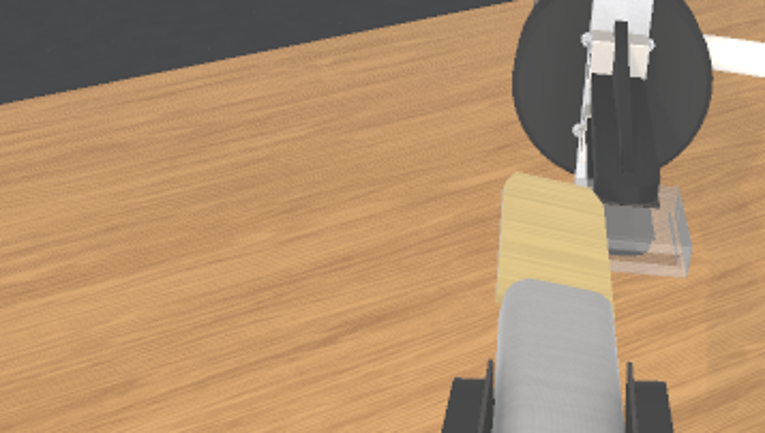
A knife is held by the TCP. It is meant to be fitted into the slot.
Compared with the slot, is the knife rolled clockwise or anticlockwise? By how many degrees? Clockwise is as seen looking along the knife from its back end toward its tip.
9 degrees clockwise

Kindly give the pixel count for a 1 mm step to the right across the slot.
4.1

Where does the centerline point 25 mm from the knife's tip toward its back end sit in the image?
[554, 236]

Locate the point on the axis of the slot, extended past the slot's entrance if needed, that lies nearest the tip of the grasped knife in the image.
[632, 269]

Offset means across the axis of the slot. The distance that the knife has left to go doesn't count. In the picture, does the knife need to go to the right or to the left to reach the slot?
It needs to go to the right.

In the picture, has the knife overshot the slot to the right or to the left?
It has overshot to the left.

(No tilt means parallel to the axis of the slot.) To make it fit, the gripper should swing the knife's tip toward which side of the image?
Right

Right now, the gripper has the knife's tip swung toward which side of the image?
Left

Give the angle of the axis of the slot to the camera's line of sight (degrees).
25

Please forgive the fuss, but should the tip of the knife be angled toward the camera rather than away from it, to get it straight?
No

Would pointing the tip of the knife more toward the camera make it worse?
Yes

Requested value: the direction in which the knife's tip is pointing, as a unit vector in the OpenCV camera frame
[-0.02, -0.60, 0.80]

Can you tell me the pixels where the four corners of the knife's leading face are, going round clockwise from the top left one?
[516, 171], [590, 188], [589, 191], [515, 175]

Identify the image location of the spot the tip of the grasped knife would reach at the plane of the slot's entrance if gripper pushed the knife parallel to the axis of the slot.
[553, 171]

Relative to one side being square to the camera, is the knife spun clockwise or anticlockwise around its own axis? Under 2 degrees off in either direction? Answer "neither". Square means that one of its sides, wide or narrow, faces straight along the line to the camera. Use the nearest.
Clockwise

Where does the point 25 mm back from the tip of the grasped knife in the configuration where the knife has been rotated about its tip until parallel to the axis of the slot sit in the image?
[550, 224]

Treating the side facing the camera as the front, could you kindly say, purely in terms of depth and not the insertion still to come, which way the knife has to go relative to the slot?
Toward the back

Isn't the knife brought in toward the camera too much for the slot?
Yes

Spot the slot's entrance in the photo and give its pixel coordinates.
[631, 258]

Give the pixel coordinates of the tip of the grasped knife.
[553, 181]
